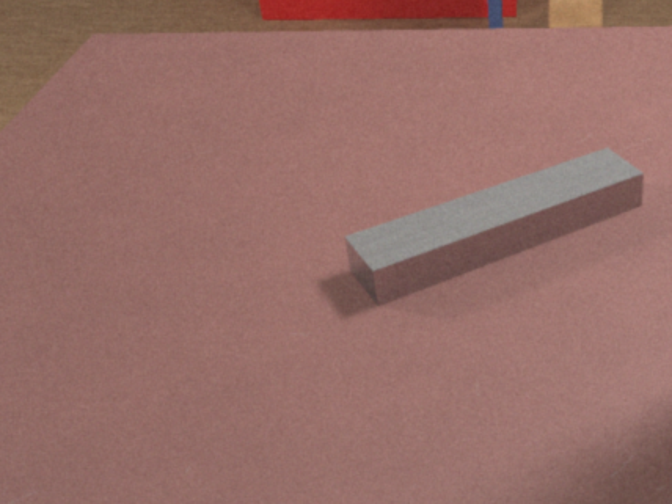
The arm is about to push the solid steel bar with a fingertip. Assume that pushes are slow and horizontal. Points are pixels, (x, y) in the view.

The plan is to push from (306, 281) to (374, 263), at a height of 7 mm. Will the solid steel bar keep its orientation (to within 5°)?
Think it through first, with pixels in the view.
In the view, it goes mostly right.
The center of mass is at (502, 220). Projected to the push's height, it's at (503, 226).
The push's line passes through the center of mass.
Pushing right, through the center of mass, slides it with almost no turn.
Answer: Yes
